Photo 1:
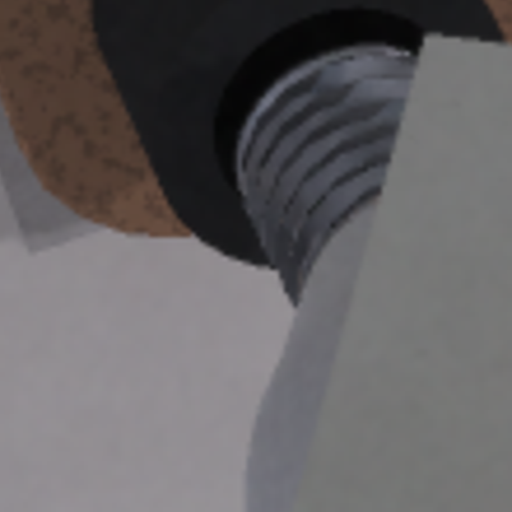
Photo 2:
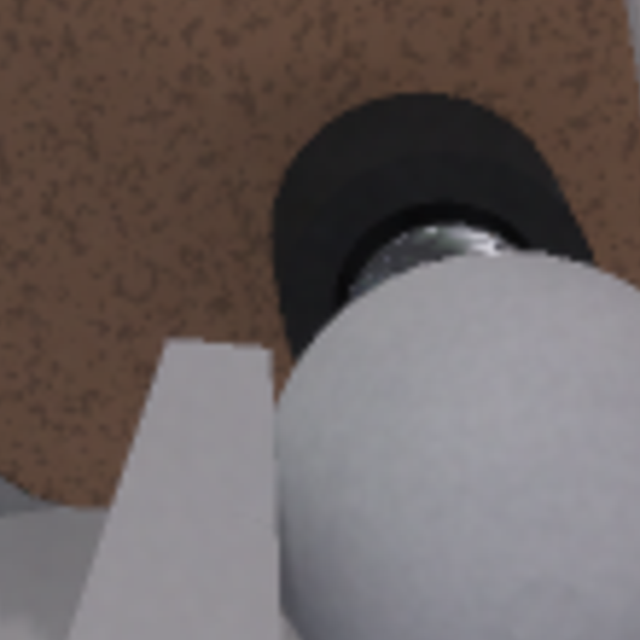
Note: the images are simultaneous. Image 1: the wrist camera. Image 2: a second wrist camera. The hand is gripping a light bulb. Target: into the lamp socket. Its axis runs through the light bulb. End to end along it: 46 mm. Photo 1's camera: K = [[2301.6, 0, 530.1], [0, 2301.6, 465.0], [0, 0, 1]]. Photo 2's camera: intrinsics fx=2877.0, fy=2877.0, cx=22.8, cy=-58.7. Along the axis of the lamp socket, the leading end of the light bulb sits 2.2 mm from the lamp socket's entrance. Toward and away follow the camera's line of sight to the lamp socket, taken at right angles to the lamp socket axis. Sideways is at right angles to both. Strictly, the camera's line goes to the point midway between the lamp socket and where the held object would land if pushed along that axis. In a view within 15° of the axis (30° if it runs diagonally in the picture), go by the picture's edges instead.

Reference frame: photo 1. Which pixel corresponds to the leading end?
[346, 141]

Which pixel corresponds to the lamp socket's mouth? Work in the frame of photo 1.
[336, 119]

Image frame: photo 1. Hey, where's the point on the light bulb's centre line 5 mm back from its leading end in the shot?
[373, 191]

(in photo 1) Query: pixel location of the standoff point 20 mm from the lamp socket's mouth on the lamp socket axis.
[452, 329]

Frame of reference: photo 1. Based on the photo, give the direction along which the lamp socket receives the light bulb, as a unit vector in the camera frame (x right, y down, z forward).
[-0.36, -0.65, 0.67]

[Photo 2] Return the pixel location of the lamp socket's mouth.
[440, 303]

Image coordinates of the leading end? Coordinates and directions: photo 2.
[445, 316]

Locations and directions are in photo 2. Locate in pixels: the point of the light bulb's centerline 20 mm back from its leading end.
[483, 428]

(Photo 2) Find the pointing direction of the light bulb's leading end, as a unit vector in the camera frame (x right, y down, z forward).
[0.03, -0.22, 0.98]

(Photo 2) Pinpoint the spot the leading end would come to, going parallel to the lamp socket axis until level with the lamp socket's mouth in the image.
[441, 305]

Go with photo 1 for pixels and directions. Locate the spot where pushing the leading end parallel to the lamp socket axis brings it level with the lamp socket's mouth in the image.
[334, 120]
